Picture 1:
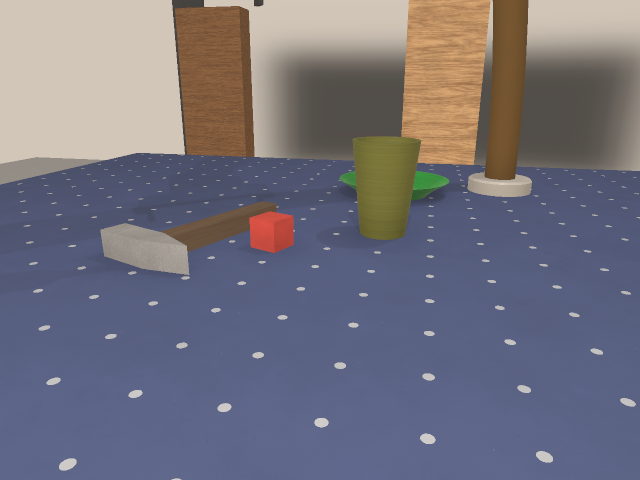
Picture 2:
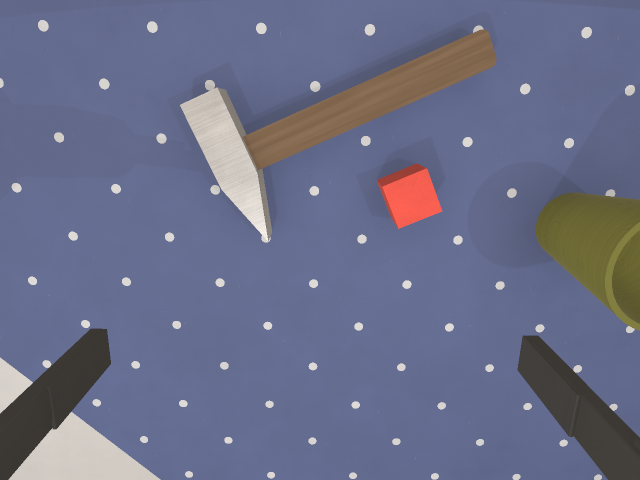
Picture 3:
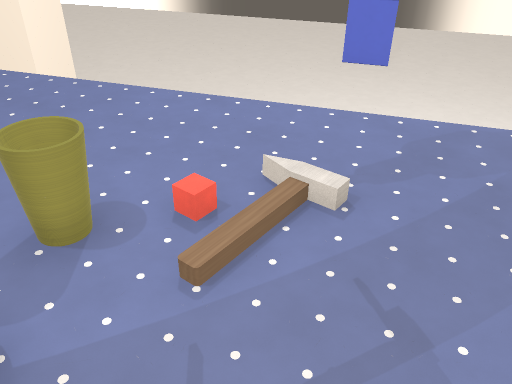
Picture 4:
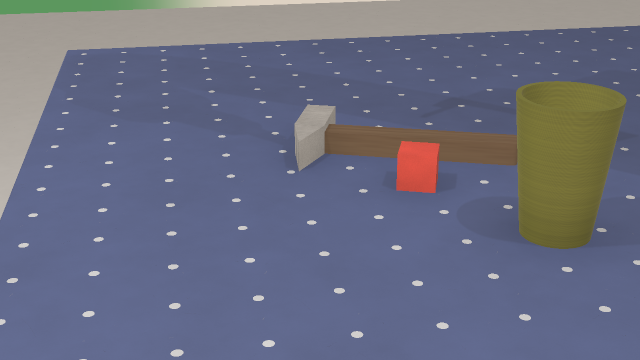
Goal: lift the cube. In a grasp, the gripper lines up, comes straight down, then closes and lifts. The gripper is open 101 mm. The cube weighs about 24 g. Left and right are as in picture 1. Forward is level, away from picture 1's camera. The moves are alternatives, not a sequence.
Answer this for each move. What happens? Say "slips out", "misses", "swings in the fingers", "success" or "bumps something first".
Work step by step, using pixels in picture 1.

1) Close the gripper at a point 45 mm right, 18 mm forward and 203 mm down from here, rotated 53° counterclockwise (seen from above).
Open fingertips: (254, 258) and (275, 225)
Their height above the table: 12 mm
Way in: clear.
The fingers overlap it by 18 mm from their tips.
Width at the pads: 34 mm
Once gripped, the pads press on it about 15° from head-on.
Weight: about 24 g
Center of mass: (271, 231), 3 mm horizontally from the middle of where it's gripped
The pads can hold that.
Answer: success

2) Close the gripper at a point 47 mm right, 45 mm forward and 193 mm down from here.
Open fingertips: (222, 229) and (313, 215)
Their height above the table: 22 mm
Way in: clear.
The fingers overlap it by 8 mm from their tips.
Width at the pads: 33 mm
Once gripped, the pads press on it about 10° from head-on.
Weight: about 24 g
Center of mass: (271, 231), 9 mm horizontally from the middle of where it's gripped
The pads can hold that.
Answer: success

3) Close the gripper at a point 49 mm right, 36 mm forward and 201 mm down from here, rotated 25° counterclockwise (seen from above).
Open fingertips: (236, 246) and (301, 220)
Their height above the table: 14 mm
Way in: clear.
The fingers overlap it by 16 mm from their tips.
Width at the pads: 29 mm
Once gripped, the pads press on it head-on.
Weight: about 24 g
Center of mass: (271, 231), 1 mm horizontally from the middle of where it's gripped
The pads can hold that.
Answer: success

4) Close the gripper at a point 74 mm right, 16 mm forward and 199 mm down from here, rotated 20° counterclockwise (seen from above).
Open fingertips: (257, 251) and (328, 225)
Their height above the table: 16 mm
Way in: clear.
Between the pads: nothing. They close 11 mm to the side of it.
Answer: misses

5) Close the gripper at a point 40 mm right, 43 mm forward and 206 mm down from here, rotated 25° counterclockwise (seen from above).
Open fingertips: (228, 249) and (293, 223)
Their height above the table: 9 mm
Way in: clear.
The fingers overlap it by 21 mm from their tips.
Width at the pads: 29 mm
Once gripped, the pads press on it head-on.
Weight: about 24 g
Center of mass: (271, 231), 13 mm horizontally from the middle of where it's gripped
The pads can hold that.
Answer: success

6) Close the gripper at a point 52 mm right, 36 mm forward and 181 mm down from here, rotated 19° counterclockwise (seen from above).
Open fingertips: (234, 224) and (307, 203)
Their height above the table: 33 mm
Way in: clear.
Between the pads: nothing. They close 3 mm short of it.
Answer: misses

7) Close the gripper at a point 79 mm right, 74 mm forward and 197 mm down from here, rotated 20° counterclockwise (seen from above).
Open fingertips: (270, 229) and (332, 209)
Their height above the table: 18 mm
Way in: a finger hits the cube at (273, 218).
Answer: bumps something first
